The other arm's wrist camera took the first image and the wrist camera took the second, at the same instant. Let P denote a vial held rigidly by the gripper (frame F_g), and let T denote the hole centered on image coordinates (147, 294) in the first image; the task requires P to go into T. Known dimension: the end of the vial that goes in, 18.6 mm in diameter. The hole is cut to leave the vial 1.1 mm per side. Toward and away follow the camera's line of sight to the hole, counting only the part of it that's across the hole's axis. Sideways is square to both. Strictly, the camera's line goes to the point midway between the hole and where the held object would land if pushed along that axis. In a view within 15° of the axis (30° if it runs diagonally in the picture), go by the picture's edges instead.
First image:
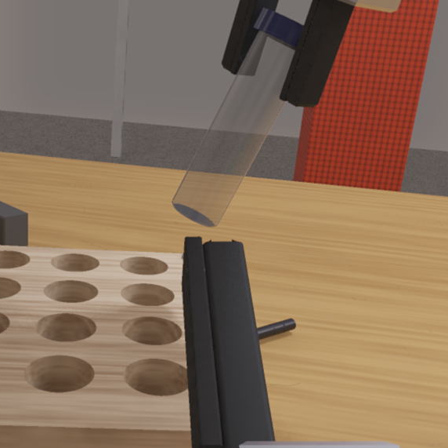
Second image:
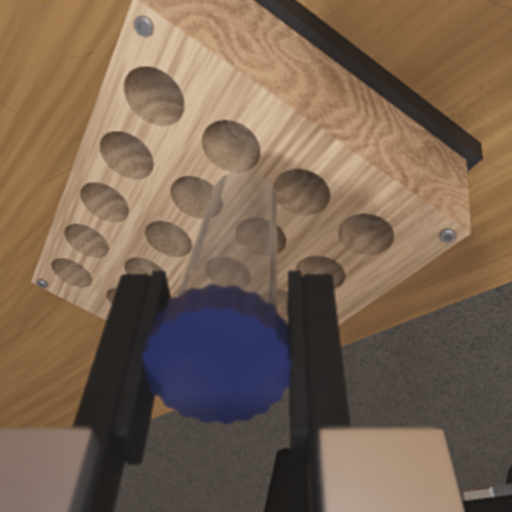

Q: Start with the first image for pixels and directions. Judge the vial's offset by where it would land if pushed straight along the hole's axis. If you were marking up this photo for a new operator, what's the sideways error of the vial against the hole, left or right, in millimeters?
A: Right, 14.5 mm

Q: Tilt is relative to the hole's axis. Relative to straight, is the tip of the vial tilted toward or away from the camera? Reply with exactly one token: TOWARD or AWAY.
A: TOWARD

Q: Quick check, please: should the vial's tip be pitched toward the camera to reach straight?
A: No

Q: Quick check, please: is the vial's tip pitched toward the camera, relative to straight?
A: Yes

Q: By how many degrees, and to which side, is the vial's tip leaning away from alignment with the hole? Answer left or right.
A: 22 degrees, left

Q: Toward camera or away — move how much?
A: 6.8 mm away from the camera.

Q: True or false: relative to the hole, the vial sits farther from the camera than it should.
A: False
